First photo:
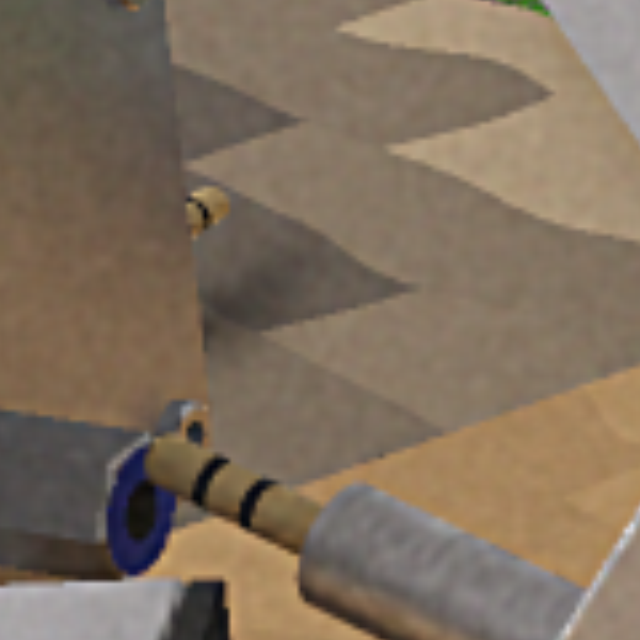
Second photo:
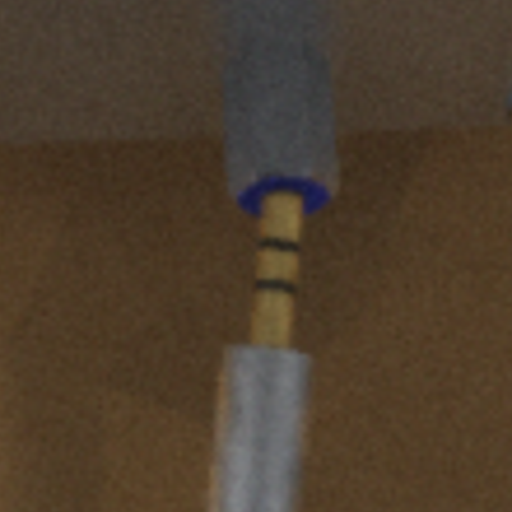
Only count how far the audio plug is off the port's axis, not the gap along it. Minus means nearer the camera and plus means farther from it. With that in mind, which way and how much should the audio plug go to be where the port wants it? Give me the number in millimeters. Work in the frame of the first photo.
+2.0 mm

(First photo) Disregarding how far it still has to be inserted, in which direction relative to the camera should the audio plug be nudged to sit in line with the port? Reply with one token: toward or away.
away

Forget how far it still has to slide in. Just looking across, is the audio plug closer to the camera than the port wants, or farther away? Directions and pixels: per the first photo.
closer

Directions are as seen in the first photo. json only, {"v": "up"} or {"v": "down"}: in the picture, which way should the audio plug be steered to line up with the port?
{"v": "down"}

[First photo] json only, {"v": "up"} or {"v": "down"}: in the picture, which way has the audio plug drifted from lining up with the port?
{"v": "up"}

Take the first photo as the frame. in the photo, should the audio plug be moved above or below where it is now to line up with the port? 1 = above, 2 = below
2

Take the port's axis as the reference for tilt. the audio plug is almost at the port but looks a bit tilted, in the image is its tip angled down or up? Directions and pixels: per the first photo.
its tip is angled up.

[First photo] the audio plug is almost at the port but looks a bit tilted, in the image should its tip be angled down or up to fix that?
its tip should be angled down.
